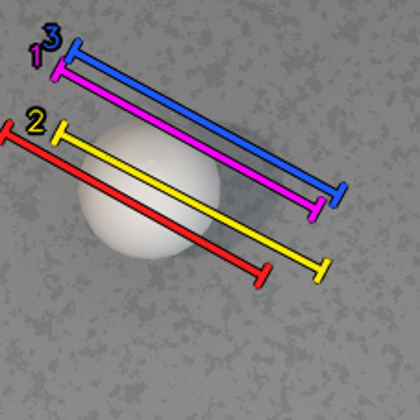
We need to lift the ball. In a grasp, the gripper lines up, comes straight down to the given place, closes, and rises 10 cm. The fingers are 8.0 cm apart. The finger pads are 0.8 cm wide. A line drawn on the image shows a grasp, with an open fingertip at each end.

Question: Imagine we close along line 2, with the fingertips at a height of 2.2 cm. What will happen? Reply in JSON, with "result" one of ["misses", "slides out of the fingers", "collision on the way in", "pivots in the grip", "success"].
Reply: {"result": "success"}
